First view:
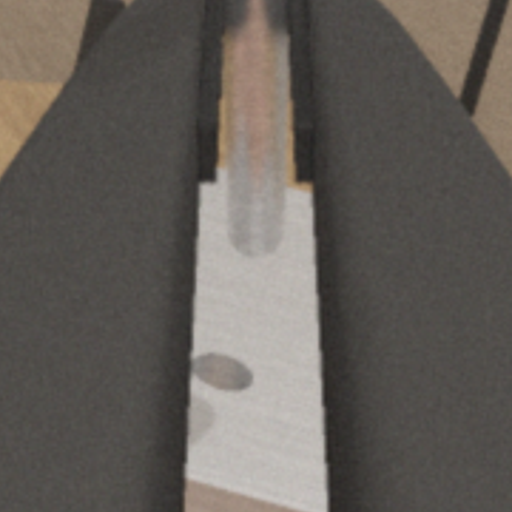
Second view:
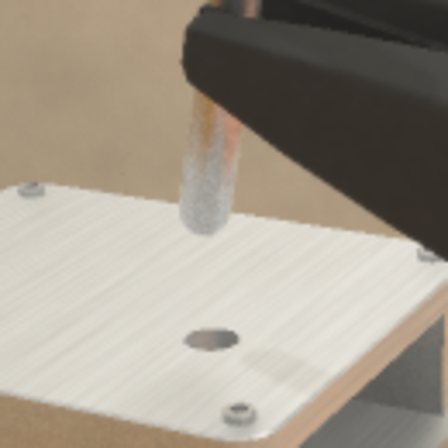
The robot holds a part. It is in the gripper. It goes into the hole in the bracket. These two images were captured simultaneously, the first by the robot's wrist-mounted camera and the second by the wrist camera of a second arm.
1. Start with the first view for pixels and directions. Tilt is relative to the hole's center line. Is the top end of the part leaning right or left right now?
Left

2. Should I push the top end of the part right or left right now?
Right

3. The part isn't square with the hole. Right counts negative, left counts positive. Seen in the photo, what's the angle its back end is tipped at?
12°

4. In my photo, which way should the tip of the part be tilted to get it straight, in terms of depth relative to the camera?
Toward the camera
